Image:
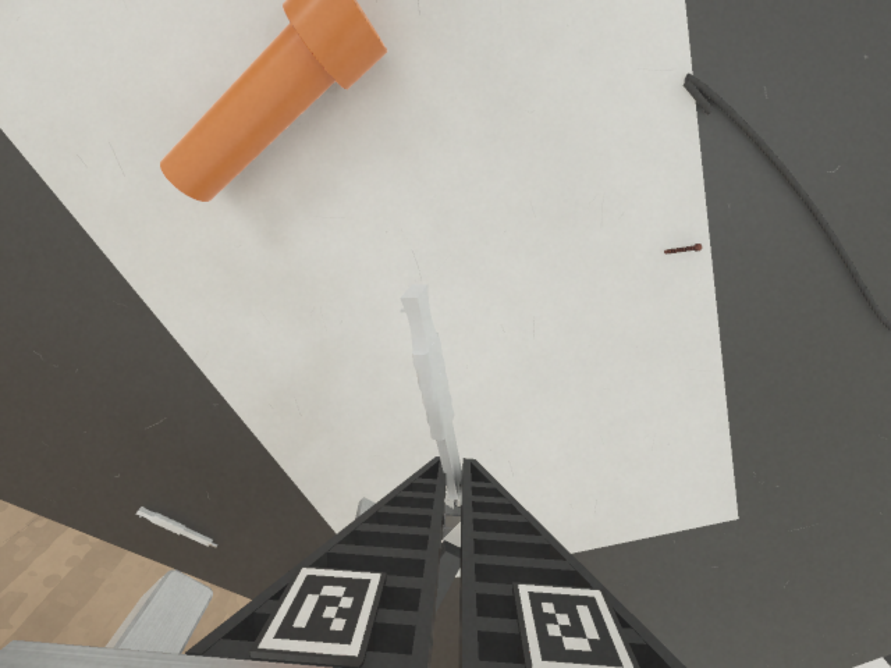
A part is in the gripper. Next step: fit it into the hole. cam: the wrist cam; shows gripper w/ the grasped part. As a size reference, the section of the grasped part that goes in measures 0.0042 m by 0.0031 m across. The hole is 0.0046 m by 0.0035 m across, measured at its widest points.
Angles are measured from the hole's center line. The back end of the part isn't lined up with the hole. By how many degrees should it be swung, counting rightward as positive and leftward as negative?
+11°
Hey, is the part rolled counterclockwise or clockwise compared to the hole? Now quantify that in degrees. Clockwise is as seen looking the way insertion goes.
Hard to tell from this view: somewhere between 29° clockwise and 2° counterclockwise. A closer look or another angle would help.
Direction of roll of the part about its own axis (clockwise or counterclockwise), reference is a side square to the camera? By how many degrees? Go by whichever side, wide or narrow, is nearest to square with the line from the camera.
Can't tell exactly from this view: somewhere between 31° clockwise and 0°. A closer look or another angle would help.
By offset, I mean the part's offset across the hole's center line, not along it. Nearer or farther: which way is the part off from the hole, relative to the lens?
Nearer
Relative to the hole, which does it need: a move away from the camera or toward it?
away
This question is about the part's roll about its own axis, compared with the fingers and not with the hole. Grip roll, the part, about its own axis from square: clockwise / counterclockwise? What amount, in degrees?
Unclear from this view: somewhere between 20° clockwise and 10° counterclockwise. I'd look again from closer, or from another side.
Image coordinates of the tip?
(459, 501)
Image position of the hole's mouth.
(459, 501)
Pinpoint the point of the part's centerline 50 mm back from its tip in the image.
(434, 386)
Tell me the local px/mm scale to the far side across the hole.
2.6
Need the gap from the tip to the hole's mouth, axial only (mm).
4.4 mm
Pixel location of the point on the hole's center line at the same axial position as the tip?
(459, 493)
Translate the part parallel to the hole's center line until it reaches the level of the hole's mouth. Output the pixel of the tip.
(458, 509)
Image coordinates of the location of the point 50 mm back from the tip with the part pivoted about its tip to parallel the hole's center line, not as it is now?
(469, 386)
